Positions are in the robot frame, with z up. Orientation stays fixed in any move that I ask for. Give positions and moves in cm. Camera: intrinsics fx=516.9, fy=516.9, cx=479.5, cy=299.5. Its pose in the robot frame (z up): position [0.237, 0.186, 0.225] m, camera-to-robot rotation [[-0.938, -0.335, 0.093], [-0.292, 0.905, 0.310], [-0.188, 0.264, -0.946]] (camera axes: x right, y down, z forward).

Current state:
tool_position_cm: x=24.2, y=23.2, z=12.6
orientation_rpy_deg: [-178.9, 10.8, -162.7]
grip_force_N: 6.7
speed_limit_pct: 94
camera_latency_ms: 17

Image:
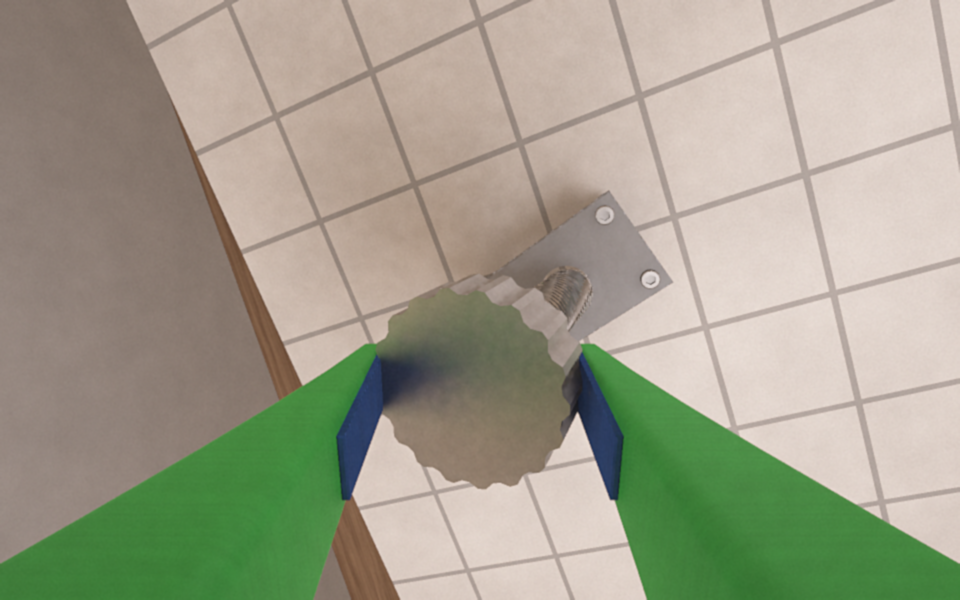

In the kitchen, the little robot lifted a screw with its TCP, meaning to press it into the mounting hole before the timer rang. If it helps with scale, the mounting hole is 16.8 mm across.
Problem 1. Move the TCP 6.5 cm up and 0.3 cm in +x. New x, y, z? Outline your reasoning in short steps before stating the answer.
Now at x=24.2, y=23.2, z=12.6
Move by x=0.3, y=0.0, z=6.5
x: 24.2 + 0.3 = 24.5
y: 23.2 + 0.0 = 23.2
z: 12.6 + 6.5 = 19.1
So: x=24.5, y=23.2, z=19.1
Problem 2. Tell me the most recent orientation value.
[-178.9, 10.8, -162.7]
